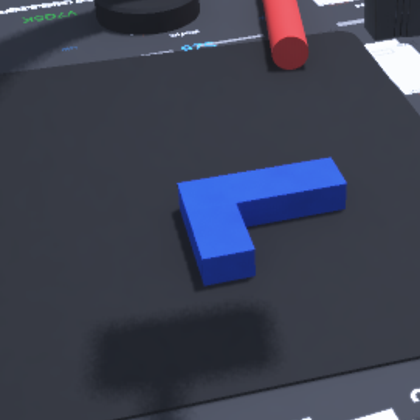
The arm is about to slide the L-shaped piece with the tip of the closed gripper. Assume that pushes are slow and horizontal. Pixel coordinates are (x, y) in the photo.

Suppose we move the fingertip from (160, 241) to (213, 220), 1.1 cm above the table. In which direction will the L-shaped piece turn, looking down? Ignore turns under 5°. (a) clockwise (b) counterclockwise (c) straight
c
